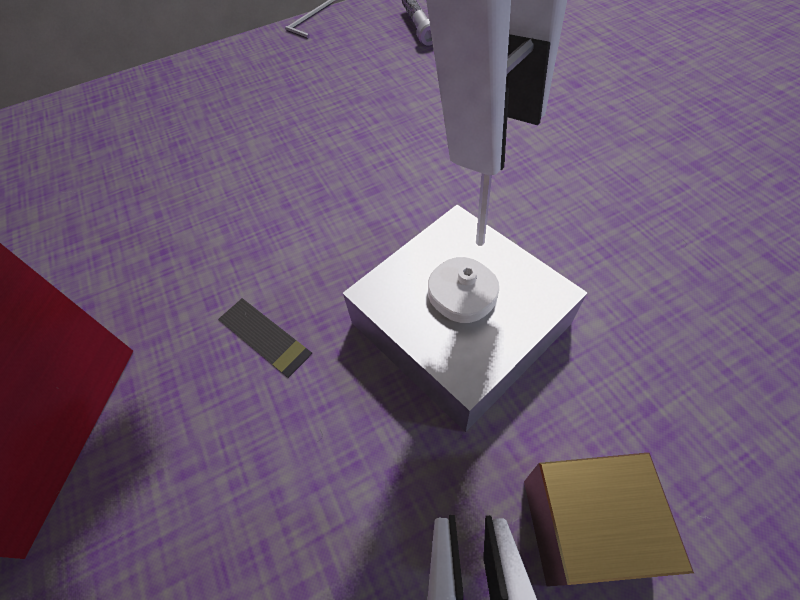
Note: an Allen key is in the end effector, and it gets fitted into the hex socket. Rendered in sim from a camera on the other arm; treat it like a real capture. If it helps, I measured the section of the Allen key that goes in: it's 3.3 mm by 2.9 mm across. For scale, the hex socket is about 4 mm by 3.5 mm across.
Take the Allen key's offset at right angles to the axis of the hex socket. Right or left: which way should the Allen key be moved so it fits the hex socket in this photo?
left

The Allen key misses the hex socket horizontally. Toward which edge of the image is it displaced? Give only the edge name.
right

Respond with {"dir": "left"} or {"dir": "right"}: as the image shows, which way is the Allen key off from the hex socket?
{"dir": "right"}

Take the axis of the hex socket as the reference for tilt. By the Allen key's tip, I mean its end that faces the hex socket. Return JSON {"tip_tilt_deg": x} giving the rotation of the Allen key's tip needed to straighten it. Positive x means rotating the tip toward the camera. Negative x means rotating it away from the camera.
{"tip_tilt_deg": -4.6}

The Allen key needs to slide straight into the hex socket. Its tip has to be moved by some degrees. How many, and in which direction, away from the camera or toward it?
4.6 degrees, away from the camera.

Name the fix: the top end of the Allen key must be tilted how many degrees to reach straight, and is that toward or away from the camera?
4.6 degrees toward the camera

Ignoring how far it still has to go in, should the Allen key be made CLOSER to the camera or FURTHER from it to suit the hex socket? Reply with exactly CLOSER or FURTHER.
CLOSER

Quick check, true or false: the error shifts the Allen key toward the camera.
False
